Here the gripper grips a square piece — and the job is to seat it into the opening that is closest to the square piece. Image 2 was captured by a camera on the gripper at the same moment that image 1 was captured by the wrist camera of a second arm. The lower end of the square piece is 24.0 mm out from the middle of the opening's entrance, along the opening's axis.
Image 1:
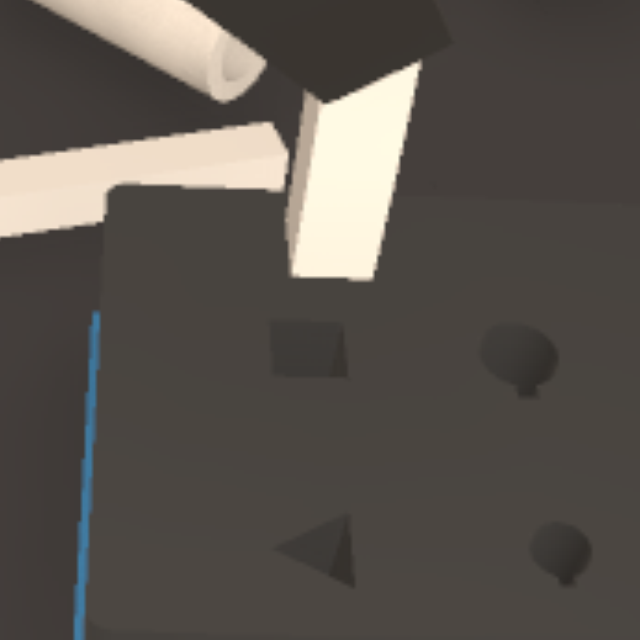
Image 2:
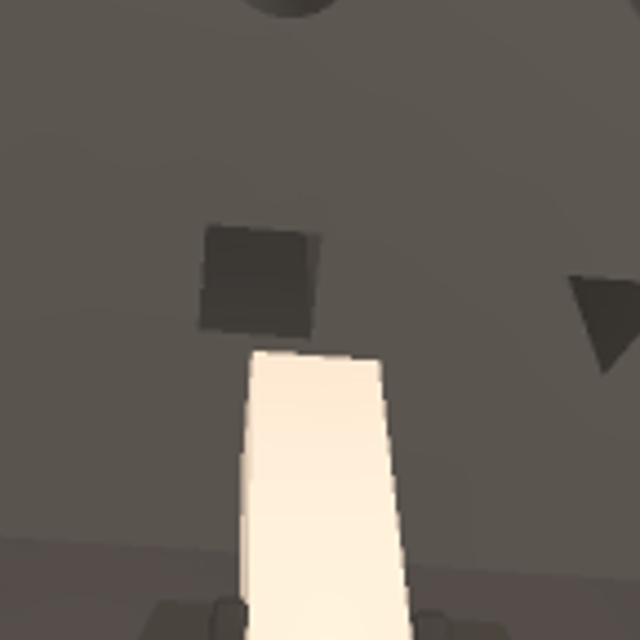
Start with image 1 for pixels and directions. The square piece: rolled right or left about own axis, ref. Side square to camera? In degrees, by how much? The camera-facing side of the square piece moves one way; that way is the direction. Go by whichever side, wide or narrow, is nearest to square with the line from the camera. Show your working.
Across its leading end, its midline runs from x=288, y=247 to x=368, y=250
Square to the camera, that would run from x=288, y=241 to x=368, y=256
So it's rolled about 13° right
=> right, 13 degrees
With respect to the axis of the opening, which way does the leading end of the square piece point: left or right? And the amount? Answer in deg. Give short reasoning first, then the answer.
Leading end at x=328, y=248
20 mm back along its center line: x=351, y=127
If it were straight, that would be at x=351, y=127
The difference has a component of 0.0 px right
At about 8.34 px/mm, that's 0.0 / 8.34 = 0.0 mm
Its tail end leans asin(0.0 / 20) = 0° that way
=> 0 degrees
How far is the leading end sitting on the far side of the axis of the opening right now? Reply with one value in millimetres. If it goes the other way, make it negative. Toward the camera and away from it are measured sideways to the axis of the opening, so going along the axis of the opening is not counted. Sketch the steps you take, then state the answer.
Image 1: leading end at x=328, y=248, opening at x=308, y=348
Image 2: leading end at x=309, y=412, opening at x=259, y=282
Let g be the gap along the axis, d the offset away from image 1's camera, and s the offset to the right in image 1
s ≈ 0.0 mm
In image 1 it looks 13.0 mm out along the axis: 0.68 g + 0.73 d = 13.0
In image 2 it looks 4.3 mm across the axis (right is positive): -0.96 d + 0.29 s = 4.3
Solving: g = 23.9 mm, d = -4.5 mm
=> -4.5
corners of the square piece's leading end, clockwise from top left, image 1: x=285, y=219, x=363, y=222, x=372, y=279, x=291, y=276
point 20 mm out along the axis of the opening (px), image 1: x=328, y=247
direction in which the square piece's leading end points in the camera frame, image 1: [0.00, 0.76, 0.65]
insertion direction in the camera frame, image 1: [0.00, 0.76, 0.65]
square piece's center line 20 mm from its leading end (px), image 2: x=314, y=535
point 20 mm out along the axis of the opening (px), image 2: x=258, y=375
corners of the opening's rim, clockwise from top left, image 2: x=205, y=224, x=322, y=234, x=311, y=339, x=197, y=330
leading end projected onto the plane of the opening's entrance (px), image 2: x=304, y=296
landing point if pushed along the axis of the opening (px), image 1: x=303, y=371
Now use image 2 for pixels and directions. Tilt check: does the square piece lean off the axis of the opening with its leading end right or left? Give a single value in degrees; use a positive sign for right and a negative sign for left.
0
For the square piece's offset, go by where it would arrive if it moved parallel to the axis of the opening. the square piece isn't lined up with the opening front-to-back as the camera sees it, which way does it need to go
forward, toward the camera
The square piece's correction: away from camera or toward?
Toward the camera.
